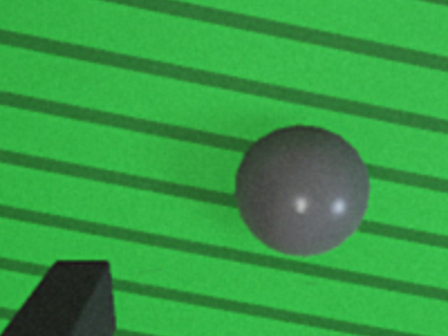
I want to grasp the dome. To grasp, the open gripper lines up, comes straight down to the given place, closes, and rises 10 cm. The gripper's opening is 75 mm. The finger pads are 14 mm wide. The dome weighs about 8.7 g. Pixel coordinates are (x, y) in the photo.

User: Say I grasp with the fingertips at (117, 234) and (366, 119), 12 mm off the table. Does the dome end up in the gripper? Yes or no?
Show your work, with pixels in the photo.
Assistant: Way in: clear.
The fingers overlap it by 6 mm from their tips.
They meet a corner or a slope.
That's too steep for friction to hold.
Answer: No
